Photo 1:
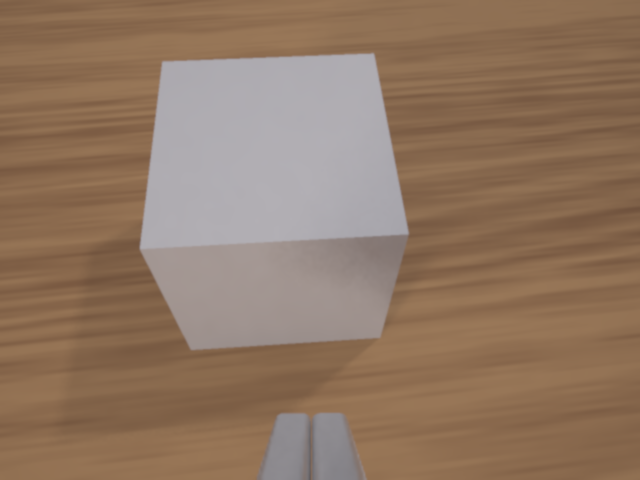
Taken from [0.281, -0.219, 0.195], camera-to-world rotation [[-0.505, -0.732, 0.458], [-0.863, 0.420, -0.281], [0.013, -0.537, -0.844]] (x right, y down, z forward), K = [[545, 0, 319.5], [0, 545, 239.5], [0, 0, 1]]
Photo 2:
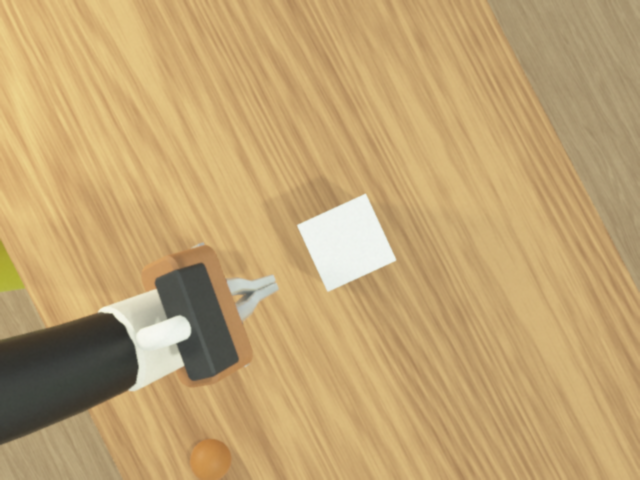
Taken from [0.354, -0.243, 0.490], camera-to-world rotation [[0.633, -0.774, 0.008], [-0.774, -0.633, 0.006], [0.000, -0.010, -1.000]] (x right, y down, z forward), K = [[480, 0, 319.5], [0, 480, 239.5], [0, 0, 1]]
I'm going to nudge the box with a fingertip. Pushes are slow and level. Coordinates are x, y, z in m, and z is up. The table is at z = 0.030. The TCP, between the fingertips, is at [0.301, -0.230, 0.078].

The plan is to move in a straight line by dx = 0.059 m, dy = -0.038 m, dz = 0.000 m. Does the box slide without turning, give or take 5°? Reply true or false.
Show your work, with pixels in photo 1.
The push goes from [311, 454] to [323, 183].
In photo 1, it goes mostly up.
The center of mass is at [278, 208]. Projected to the push's height, it's at [275, 172].
The push's line passes right of the center of mass.
Pushing up, right of the center of mass, turns it counterclockwise.
Answer: false

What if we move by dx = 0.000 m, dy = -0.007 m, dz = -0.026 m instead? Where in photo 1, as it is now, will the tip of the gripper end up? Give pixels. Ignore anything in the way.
[337, 459]

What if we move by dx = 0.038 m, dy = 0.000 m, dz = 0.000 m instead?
[231, 308]

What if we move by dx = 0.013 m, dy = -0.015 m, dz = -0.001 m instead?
[342, 368]
